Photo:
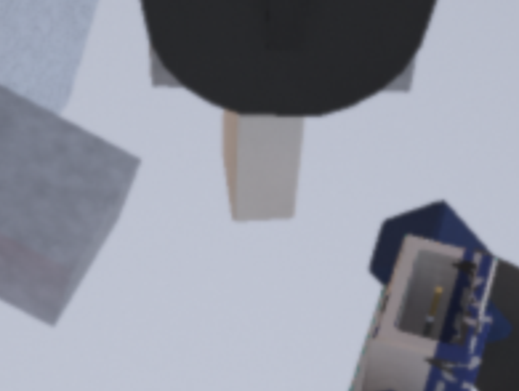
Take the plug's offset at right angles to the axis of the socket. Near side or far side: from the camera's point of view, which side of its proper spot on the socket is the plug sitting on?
Far side

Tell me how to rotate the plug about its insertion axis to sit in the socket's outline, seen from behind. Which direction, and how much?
Clockwise, 24 degrees

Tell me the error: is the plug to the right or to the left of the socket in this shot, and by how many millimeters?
To the left, 21 millimeters

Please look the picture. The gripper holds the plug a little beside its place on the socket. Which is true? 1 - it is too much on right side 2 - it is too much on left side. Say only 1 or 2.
2
